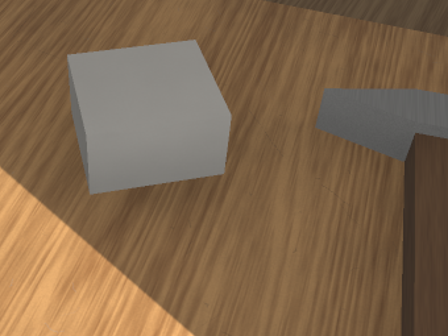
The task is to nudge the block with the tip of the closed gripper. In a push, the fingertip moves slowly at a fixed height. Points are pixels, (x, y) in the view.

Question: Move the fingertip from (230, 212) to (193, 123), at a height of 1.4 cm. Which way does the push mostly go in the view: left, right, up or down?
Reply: up

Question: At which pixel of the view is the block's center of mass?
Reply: (144, 113)

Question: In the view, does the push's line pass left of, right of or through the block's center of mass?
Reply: Right of it

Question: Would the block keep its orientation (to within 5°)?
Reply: No
